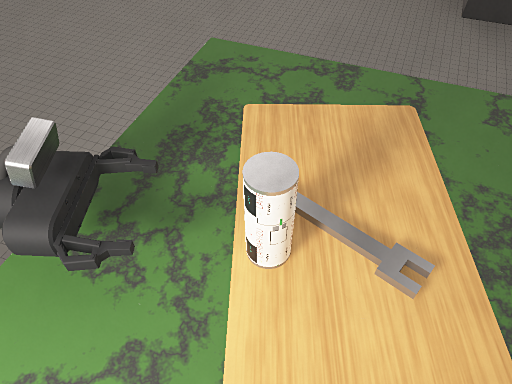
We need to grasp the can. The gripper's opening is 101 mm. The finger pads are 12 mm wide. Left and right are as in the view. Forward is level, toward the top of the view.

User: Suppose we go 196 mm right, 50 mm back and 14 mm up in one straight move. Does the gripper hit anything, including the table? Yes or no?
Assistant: Yes
